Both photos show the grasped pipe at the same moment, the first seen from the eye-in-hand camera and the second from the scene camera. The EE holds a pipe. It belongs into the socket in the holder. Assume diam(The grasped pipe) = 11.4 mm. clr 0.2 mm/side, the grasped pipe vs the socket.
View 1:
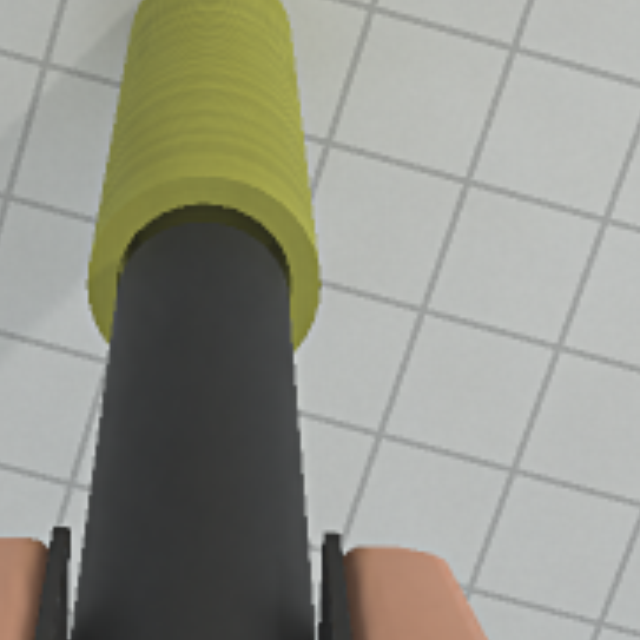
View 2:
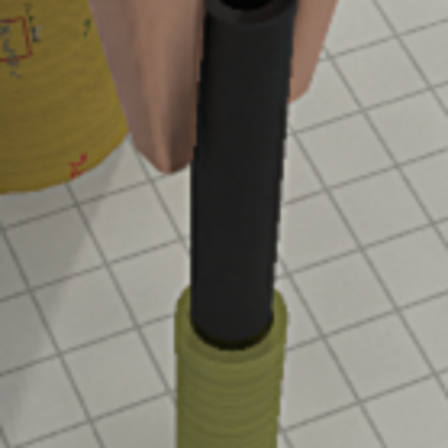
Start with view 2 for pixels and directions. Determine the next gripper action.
It's lined up and straight, so guide it straight in.
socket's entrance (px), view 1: [204, 285]
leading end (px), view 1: [202, 302]
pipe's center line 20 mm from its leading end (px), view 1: [198, 476]
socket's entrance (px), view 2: [231, 315]
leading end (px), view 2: [231, 305]
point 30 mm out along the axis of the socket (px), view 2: [237, 175]
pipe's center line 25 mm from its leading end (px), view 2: [236, 188]
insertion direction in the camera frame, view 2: [-0.02, 0.51, 0.86]
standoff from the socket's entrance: 2.5 mm
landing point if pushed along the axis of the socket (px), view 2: [231, 315]
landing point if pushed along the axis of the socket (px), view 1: [203, 285]
